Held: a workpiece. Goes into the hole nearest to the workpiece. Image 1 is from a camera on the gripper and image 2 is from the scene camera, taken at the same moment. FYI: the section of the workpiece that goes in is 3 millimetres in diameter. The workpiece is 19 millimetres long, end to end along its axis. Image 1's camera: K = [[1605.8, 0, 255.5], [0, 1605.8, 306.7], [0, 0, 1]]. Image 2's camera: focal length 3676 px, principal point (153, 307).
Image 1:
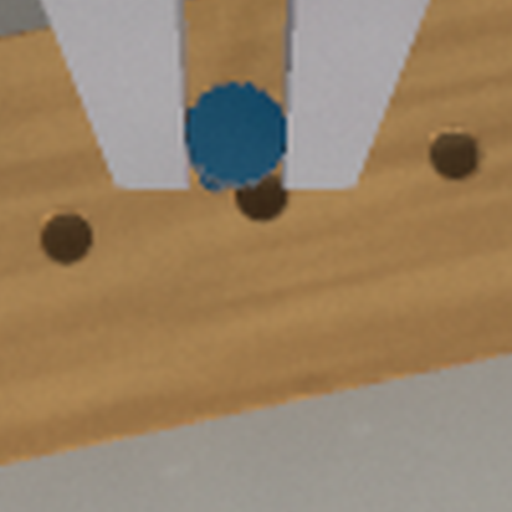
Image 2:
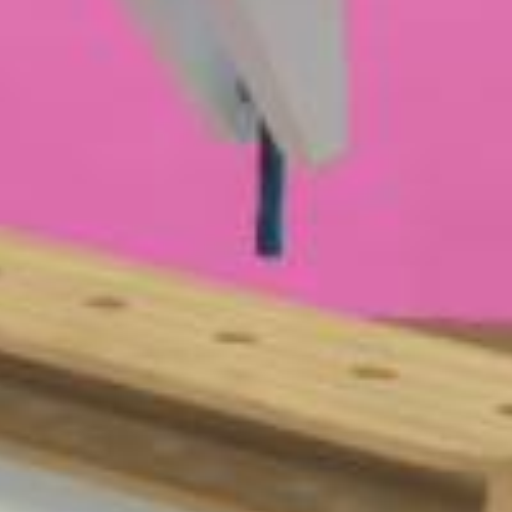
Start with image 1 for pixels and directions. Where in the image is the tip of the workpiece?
(216, 174)
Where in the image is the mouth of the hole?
(262, 194)
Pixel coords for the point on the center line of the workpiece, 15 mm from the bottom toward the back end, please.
(232, 142)
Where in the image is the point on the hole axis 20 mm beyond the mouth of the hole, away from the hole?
(271, 157)
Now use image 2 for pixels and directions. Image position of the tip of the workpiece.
(267, 255)
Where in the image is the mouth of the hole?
(235, 337)
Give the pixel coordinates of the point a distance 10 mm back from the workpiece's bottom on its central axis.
(271, 159)
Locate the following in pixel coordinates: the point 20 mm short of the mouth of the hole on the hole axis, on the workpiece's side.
(251, 150)
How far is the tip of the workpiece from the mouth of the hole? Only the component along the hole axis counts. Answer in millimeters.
9.8 mm
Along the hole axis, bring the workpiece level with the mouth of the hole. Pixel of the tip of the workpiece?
(260, 346)
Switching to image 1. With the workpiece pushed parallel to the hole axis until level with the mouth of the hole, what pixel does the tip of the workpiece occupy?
(215, 191)
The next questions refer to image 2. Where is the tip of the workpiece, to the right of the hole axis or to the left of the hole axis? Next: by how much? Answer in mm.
right, 2.6 mm
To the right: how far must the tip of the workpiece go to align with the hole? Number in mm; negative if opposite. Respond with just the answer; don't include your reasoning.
-2.6
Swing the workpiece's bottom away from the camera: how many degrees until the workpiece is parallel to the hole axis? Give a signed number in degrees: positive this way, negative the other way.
3
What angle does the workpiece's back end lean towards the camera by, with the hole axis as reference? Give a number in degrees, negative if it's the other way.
-3
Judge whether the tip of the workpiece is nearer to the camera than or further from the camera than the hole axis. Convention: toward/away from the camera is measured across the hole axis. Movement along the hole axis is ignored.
nearer
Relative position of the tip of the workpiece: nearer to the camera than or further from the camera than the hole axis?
nearer
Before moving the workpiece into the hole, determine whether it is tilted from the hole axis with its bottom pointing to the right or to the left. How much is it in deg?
right, 3 degrees
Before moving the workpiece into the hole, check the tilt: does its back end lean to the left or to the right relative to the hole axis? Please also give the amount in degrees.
left, 3 degrees
